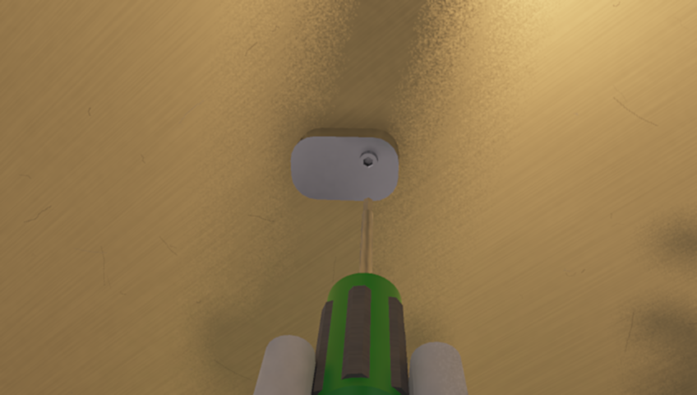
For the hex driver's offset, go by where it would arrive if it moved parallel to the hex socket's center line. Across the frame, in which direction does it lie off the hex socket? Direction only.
right

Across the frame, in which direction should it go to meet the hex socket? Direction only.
left

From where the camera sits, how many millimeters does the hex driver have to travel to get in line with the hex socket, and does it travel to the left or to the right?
3.1 mm, to the left

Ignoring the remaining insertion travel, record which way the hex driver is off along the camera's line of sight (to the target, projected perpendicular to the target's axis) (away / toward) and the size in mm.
Away, 1.0 mm

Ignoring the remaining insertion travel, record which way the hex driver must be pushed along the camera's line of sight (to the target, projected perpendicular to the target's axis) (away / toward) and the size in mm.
Toward, 1.0 mm

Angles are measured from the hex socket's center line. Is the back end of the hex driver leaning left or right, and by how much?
Right, 4°

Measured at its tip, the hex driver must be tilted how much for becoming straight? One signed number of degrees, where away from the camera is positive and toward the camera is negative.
+5°

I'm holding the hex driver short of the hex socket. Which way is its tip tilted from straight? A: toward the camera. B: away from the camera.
A
